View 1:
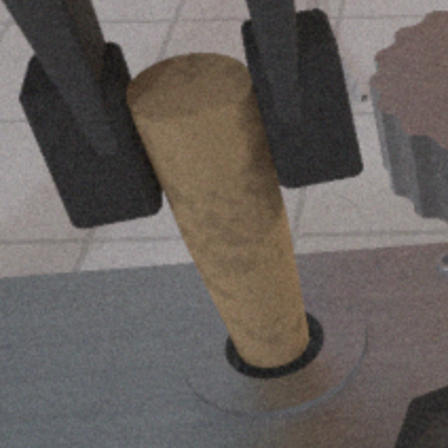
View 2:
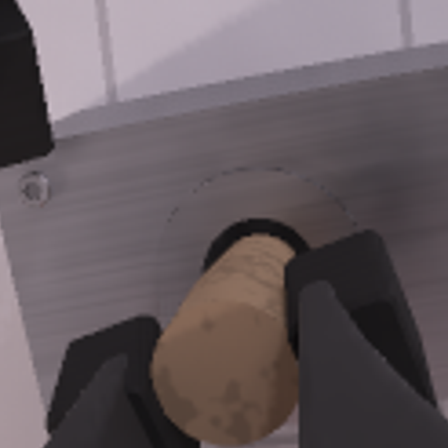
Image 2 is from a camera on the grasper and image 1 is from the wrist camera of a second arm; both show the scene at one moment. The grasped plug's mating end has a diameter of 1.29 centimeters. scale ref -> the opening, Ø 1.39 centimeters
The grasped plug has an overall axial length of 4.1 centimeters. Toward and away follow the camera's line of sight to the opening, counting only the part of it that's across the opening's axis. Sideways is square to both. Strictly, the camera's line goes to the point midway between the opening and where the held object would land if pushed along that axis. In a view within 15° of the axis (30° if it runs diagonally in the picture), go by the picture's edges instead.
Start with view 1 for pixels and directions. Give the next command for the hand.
It's lined up and straight, so push it straight in.
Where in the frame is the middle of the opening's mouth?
(274, 342)
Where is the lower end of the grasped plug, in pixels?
(273, 341)
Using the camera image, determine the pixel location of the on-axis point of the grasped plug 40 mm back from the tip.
(193, 97)
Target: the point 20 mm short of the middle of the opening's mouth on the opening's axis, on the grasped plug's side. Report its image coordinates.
(238, 234)
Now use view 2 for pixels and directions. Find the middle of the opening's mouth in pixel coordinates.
(259, 274)
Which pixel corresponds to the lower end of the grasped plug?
(260, 275)
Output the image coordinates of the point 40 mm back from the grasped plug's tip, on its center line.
(228, 370)
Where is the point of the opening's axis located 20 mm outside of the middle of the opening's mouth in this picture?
(246, 315)
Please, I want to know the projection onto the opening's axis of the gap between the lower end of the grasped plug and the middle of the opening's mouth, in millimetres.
0 mm
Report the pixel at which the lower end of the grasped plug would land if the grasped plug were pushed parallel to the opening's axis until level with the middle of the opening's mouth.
(260, 274)
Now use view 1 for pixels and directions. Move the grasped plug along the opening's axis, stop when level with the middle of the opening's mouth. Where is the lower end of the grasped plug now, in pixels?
(273, 342)
